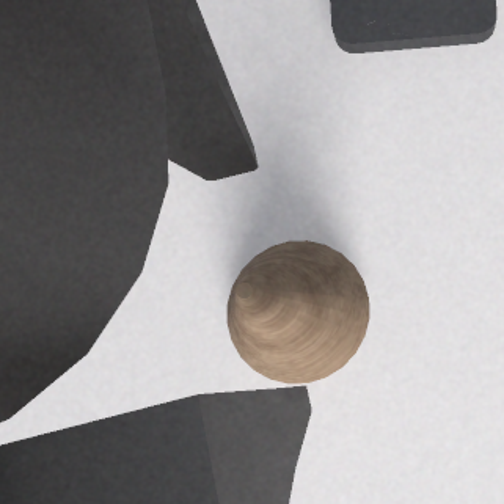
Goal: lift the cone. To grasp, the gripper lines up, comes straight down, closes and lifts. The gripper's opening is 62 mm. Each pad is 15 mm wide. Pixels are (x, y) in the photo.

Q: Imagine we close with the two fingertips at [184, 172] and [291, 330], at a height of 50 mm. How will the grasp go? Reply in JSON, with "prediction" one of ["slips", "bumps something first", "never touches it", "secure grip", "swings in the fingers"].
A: {"prediction": "secure grip"}
